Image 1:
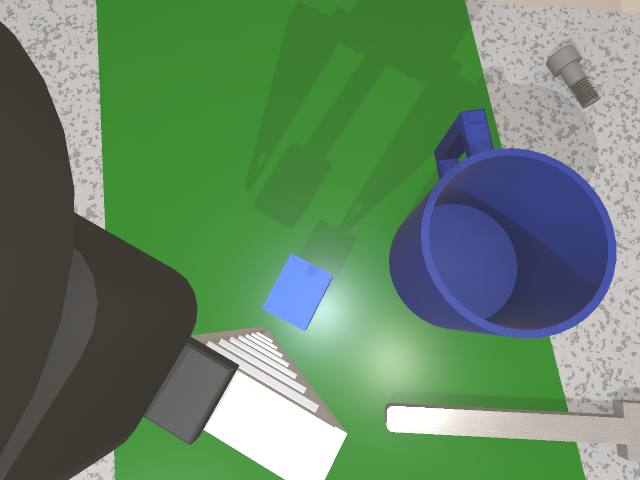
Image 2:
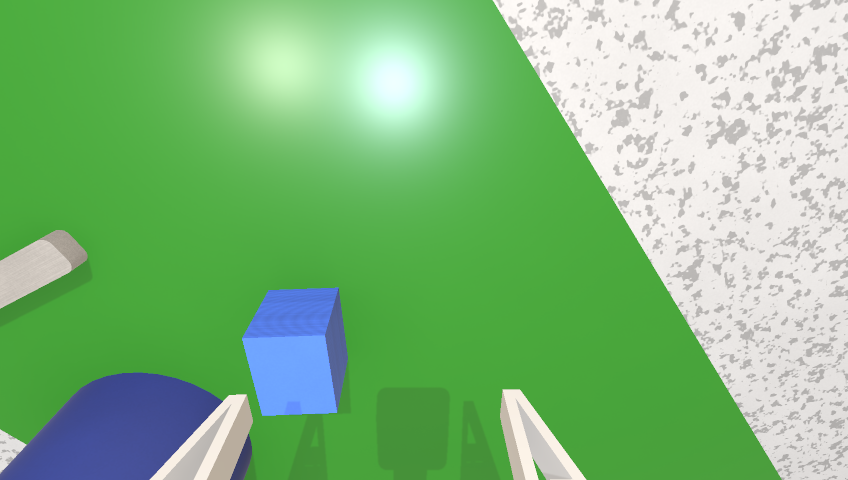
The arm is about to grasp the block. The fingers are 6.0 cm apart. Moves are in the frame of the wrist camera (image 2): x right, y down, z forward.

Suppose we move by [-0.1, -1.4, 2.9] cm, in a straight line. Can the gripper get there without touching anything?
Yes.

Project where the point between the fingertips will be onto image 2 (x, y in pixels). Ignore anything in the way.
[384, 323]

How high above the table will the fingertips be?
3.5 cm
